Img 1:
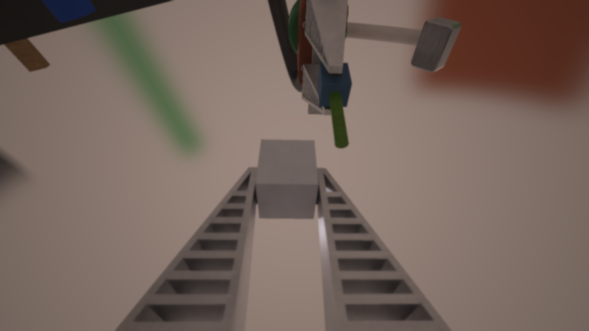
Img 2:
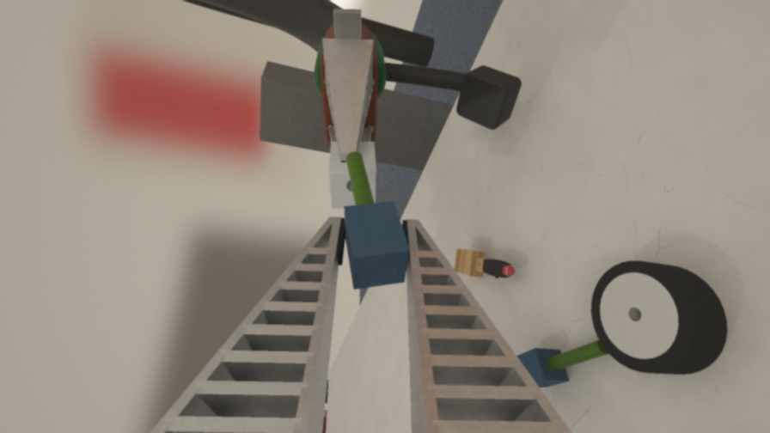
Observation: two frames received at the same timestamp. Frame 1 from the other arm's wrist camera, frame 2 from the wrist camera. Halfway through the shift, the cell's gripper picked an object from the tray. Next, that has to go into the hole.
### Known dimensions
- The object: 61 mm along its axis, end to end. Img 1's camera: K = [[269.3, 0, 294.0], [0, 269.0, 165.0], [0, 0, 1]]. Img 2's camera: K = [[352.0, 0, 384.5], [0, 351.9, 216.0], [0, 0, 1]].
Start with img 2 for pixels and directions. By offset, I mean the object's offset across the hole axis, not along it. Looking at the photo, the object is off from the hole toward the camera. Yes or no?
Yes
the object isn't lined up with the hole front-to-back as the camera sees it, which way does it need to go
back, away from the camera
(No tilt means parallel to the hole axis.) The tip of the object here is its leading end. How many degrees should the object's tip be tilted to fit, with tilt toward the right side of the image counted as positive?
8°
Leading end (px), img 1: [341, 143]
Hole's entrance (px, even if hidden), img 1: [295, 156]
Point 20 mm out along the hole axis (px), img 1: [294, 131]
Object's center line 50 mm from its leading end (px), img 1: [333, 84]
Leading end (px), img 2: [354, 158]
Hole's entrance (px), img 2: [354, 186]
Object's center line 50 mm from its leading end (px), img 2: [374, 245]
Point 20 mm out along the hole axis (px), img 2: [354, 214]
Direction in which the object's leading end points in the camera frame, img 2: [-0.20, -0.69, 0.69]
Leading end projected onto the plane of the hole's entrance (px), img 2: [354, 145]
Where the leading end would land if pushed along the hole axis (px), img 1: [344, 157]
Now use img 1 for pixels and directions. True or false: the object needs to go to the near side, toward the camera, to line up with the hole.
True
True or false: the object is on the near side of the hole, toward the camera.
False
